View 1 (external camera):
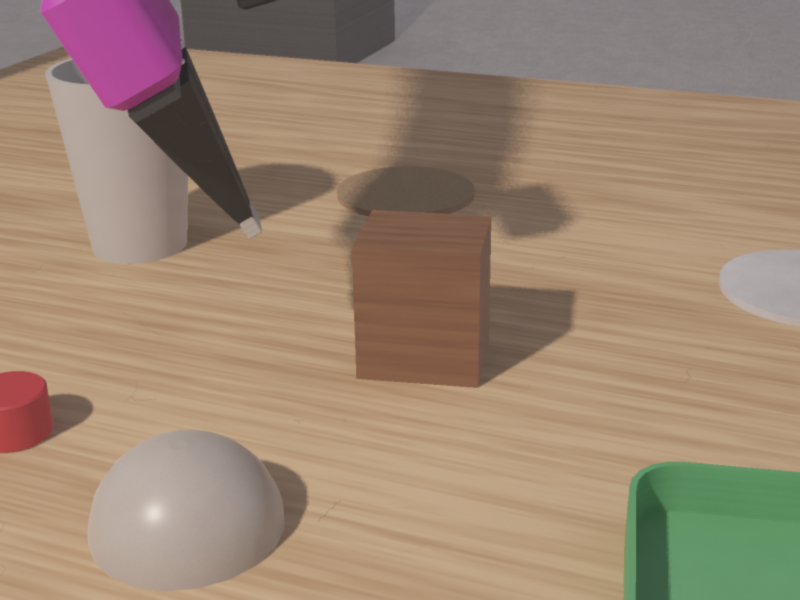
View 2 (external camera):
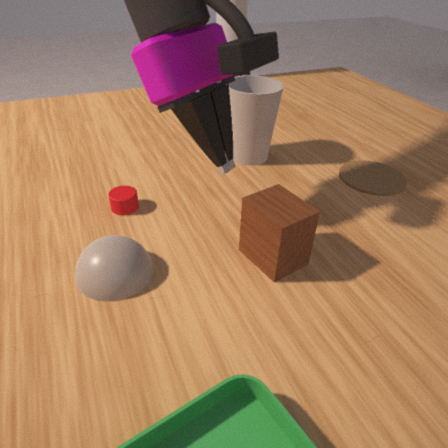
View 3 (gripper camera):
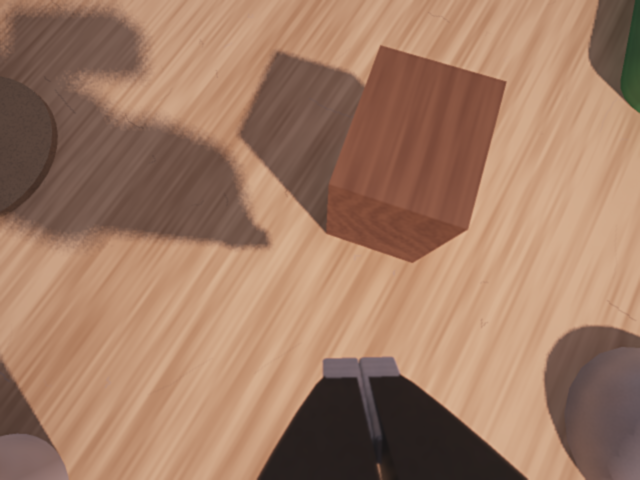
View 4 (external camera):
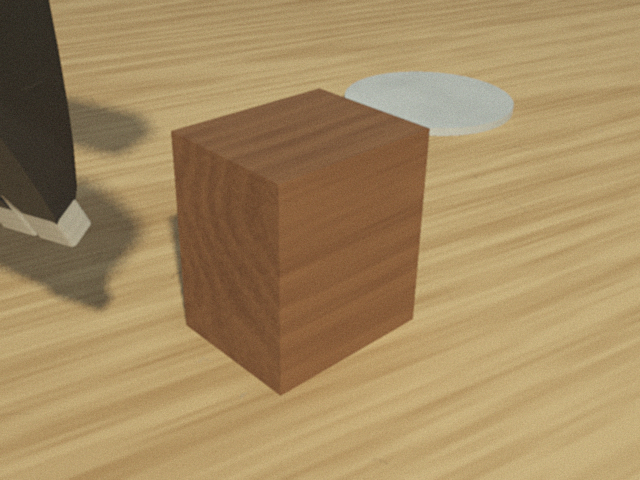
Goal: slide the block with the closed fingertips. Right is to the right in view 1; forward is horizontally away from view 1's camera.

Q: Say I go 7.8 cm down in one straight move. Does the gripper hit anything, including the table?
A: Yes
